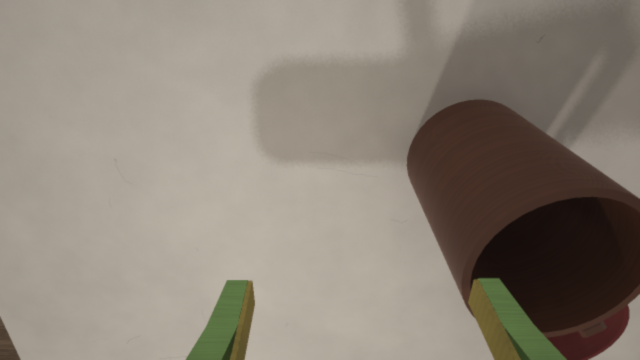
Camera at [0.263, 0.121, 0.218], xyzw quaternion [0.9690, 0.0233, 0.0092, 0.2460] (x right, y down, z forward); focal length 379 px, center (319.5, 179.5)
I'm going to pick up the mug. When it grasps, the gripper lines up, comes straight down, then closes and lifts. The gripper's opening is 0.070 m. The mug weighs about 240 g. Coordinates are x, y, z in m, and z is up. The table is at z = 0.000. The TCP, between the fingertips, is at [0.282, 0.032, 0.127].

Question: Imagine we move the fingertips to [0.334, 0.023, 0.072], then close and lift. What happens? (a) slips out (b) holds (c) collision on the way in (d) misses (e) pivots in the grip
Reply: b

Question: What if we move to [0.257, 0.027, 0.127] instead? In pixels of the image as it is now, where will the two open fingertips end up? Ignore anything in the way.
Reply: [179, 300] and [393, 299]

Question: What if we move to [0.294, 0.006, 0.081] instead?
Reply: [297, 260] and [448, 259]

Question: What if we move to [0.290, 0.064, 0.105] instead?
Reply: [286, 174] and [495, 173]

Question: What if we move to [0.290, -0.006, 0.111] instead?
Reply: [284, 332] and [455, 331]

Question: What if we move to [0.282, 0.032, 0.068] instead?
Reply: [272, 197] and [425, 196]

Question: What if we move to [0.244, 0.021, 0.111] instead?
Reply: [160, 278] and [349, 277]
